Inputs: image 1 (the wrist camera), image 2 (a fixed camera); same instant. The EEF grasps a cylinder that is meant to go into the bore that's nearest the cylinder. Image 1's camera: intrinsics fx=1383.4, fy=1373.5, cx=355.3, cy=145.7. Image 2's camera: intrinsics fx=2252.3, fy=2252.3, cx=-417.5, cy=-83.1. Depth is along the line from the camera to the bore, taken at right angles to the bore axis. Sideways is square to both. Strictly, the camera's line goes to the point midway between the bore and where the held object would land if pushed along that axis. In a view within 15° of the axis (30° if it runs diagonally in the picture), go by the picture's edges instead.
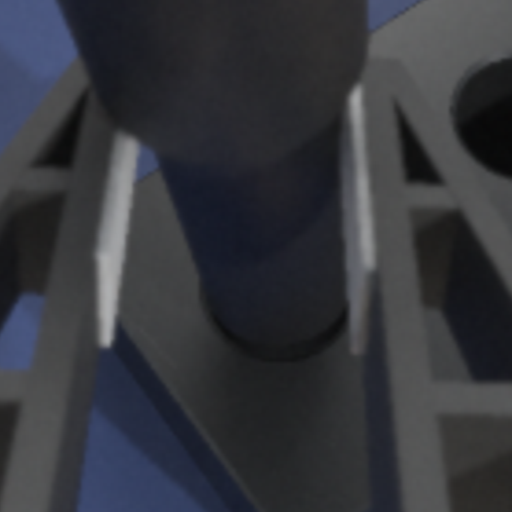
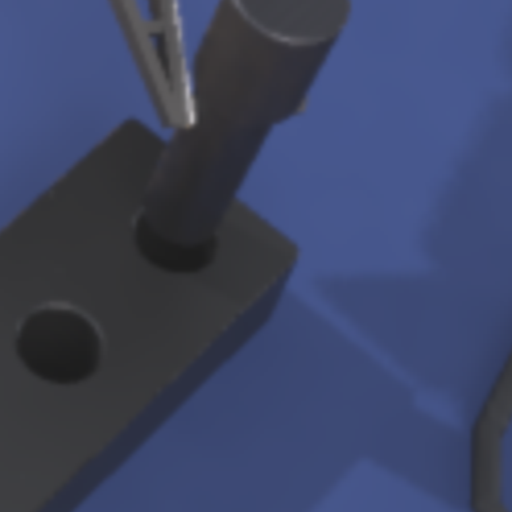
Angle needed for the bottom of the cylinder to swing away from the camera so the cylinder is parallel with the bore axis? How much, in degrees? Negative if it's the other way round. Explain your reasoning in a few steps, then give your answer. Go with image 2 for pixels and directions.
Bottom at (178, 215)
50 mm back along its center line: (251, 70)
If it were straight, that would be at (230, 71)
The difference has a component of 7.8 px away from the camera
At about 4.64 px/mm, that's 7.8 / 4.64 = 1.7 mm
Its tail end leans asin(1.7 / 50) = 2° that way, so its bottom points toward the camera
So: 2

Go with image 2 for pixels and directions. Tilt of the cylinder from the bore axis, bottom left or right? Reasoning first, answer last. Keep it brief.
Bottom at (178, 215)
50 mm back along its center line: (251, 70)
If it were straight, that would be at (230, 71)
The difference has a component of 19.9 px right
At about 5.99 px/mm, that's 19.9 / 5.99 = 3.3 mm
Its tail end leans asin(3.3 / 50) = 4° that way, so its bottom points left
So: left
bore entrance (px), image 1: (280, 284)
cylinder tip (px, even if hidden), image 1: (280, 280)
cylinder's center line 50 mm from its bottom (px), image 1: (223, 19)
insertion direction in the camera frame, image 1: [-0.04, 0.44, 0.90]
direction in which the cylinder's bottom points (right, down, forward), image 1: [0.03, 0.45, 0.89]
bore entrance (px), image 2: (175, 235)
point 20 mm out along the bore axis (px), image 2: (195, 181)
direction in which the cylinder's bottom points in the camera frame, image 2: [-0.05, 0.61, 0.79]
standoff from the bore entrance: 4.9 mm
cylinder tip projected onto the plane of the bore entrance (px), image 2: (173, 228)
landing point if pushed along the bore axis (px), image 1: (281, 297)

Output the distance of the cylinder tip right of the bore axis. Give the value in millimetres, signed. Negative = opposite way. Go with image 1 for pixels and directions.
0.0
